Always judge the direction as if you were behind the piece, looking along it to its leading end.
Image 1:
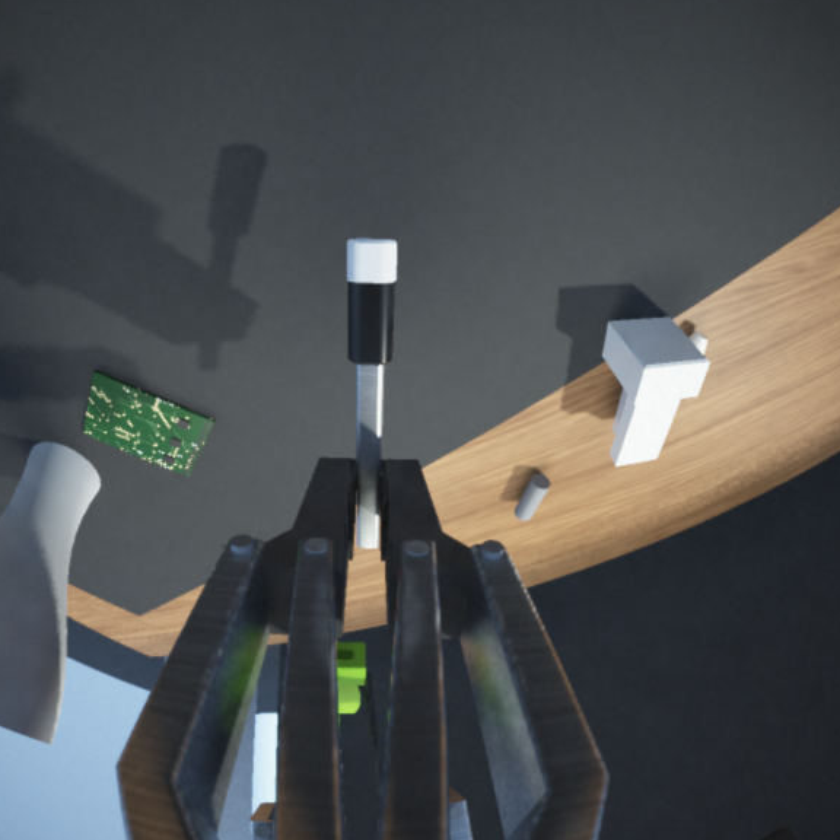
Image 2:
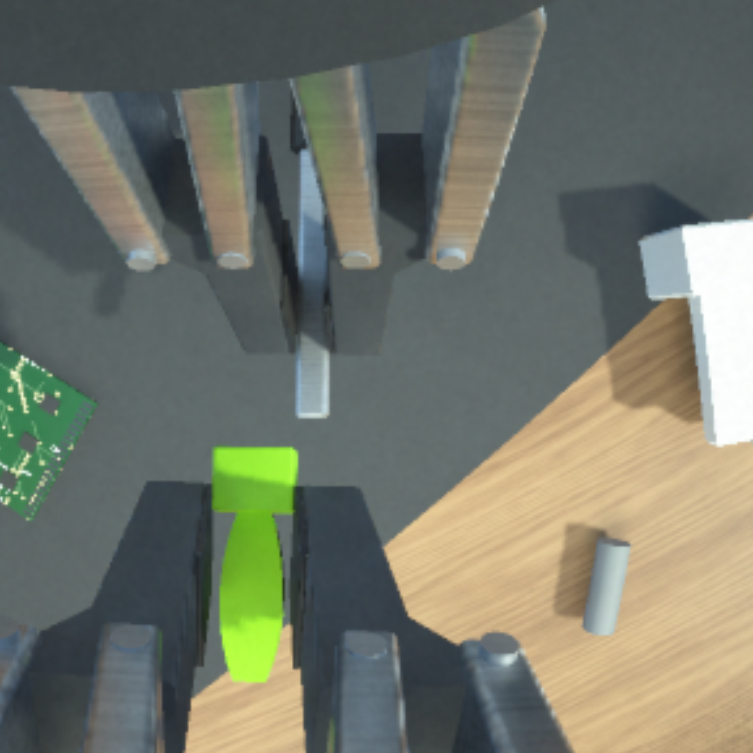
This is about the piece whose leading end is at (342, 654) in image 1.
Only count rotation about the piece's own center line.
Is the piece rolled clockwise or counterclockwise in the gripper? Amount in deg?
Counterclockwise, 7°
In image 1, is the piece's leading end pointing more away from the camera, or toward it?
Toward
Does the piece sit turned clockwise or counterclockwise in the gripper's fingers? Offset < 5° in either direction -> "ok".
Counterclockwise
